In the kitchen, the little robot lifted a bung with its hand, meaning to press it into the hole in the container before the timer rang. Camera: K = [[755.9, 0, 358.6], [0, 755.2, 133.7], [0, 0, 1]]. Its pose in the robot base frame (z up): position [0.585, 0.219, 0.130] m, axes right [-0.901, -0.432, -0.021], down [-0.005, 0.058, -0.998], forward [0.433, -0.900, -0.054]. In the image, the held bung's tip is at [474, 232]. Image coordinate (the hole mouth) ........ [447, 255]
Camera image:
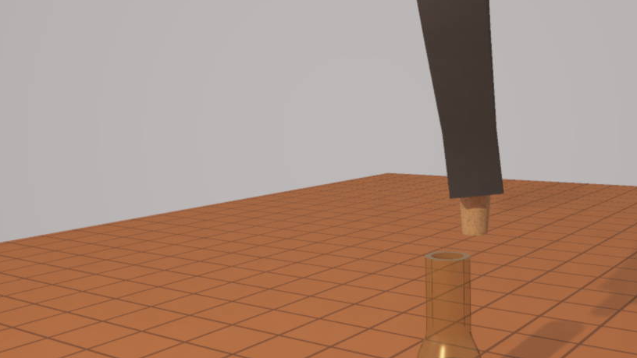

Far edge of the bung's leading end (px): [474, 229]
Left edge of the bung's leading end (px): [462, 232]
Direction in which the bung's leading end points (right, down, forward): [0.02, 0.99, 0.10]
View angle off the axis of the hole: 78°
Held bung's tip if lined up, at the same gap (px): [447, 235]
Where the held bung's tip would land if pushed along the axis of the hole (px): [475, 253]

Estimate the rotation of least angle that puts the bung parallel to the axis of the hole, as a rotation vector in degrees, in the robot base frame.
[3, 1, 0]

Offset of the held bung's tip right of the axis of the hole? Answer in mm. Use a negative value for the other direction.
10.9

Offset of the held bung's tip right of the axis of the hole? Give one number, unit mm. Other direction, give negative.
10.9

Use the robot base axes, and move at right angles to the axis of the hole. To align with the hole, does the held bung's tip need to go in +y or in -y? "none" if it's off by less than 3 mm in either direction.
+y

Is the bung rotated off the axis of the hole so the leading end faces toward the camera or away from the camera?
Away

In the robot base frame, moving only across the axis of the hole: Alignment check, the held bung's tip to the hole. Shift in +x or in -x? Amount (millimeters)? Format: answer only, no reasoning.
8.8 mm +x

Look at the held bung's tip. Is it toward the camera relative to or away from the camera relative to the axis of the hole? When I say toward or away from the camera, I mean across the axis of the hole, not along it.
Away

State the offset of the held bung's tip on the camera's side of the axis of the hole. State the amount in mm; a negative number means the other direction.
-5.2

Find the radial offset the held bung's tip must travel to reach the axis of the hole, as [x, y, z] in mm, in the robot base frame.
[8.8, 8.4, 0.0]
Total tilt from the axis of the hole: 3°
